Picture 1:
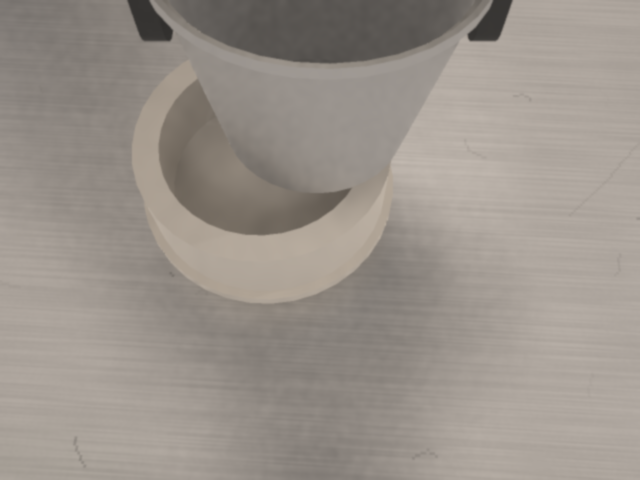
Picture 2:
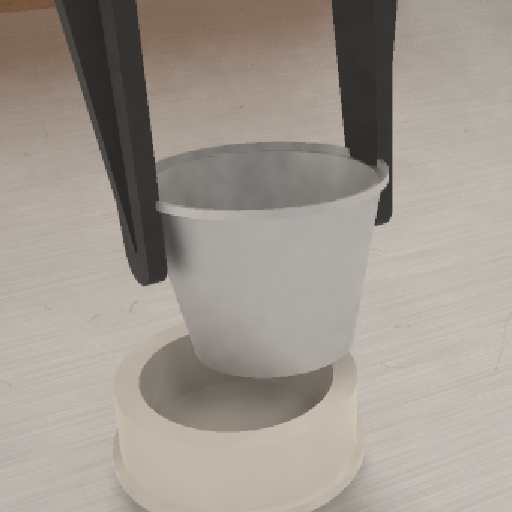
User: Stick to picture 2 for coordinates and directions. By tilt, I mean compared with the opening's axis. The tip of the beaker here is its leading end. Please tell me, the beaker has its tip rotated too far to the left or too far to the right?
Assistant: Too far to the right.
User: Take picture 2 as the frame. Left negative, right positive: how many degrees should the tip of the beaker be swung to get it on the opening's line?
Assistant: -2°
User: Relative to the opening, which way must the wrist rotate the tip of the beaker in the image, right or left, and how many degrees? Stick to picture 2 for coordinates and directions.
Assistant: Left, 2 degrees
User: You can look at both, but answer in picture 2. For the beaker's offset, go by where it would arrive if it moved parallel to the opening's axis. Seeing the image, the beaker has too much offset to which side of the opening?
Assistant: The right
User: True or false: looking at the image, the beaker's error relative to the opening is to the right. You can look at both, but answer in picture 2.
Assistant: True
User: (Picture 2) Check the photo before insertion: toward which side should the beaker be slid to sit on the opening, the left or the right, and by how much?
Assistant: The left, 9.2 mm
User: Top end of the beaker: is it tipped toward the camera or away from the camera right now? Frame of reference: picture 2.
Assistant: away
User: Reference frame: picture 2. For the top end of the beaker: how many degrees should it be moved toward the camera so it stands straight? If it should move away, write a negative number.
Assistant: +8°
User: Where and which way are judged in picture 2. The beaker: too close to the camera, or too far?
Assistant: Too far
